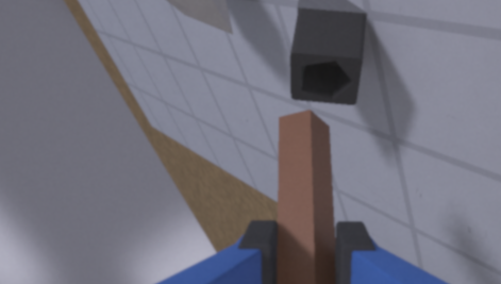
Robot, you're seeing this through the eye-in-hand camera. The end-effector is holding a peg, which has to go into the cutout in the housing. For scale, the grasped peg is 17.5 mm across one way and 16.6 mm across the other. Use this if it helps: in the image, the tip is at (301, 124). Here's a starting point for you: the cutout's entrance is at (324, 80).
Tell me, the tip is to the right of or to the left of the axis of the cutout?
left

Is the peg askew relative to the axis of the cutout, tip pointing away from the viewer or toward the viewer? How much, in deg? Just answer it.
away, 1 deg

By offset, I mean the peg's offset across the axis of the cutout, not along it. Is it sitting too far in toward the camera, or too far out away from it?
Too far in toward the camera

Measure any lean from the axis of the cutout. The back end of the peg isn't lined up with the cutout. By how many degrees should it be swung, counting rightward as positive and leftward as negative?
-7°

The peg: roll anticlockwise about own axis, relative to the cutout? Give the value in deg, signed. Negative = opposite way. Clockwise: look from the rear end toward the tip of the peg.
2
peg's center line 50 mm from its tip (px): (304, 263)
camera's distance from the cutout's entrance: 19.4 cm
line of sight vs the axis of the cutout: 47 deg
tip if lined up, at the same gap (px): (317, 138)
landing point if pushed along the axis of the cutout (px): (310, 66)
